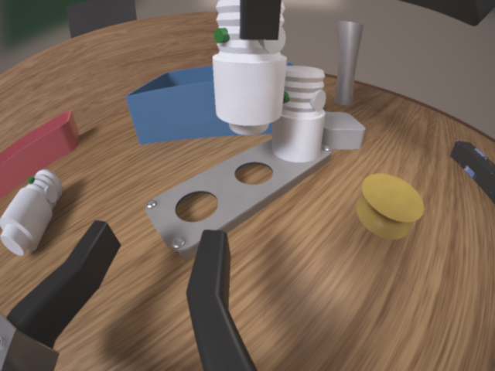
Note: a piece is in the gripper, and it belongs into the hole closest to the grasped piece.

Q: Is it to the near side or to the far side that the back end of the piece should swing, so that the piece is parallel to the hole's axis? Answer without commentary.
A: Far side
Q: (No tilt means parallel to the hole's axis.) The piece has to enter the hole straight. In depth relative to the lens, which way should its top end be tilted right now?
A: Away from the lens
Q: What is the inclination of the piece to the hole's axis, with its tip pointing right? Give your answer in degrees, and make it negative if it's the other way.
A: -3
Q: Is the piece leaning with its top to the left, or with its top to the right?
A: Top to the right
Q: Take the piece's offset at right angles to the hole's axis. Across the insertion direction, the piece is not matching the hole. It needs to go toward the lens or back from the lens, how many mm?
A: Toward the lens, 6.2 mm.
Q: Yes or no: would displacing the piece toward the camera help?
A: Yes
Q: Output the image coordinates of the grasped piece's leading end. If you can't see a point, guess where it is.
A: x=248, y=125
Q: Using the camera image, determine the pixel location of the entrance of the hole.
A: x=253, y=172
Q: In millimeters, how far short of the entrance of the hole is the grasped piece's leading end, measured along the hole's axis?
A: 30.8 mm
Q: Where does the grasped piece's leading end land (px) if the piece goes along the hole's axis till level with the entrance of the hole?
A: x=251, y=167
